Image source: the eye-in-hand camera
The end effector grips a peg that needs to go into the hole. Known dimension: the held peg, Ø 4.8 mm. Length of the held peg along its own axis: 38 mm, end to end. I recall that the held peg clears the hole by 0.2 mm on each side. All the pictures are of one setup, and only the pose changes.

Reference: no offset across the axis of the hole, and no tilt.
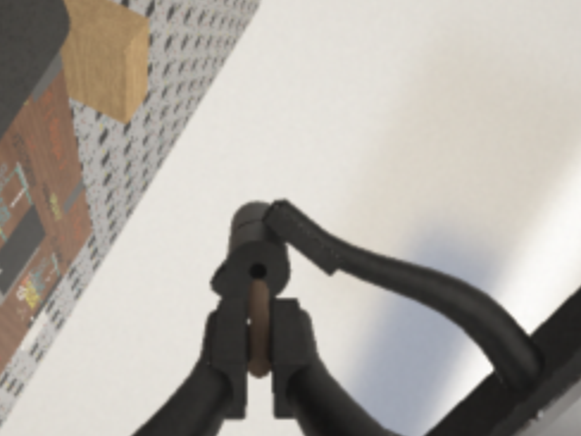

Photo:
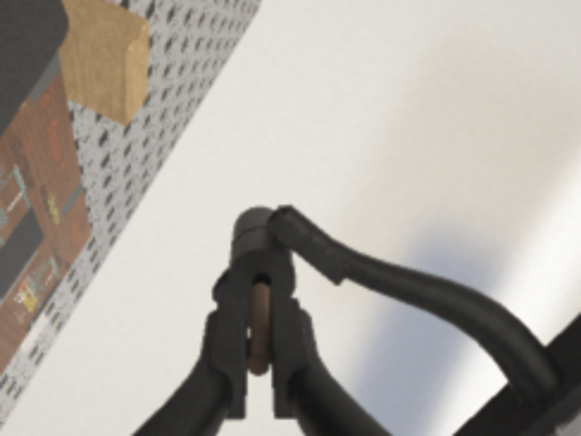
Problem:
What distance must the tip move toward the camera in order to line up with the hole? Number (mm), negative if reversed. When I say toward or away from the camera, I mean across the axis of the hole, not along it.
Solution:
+1
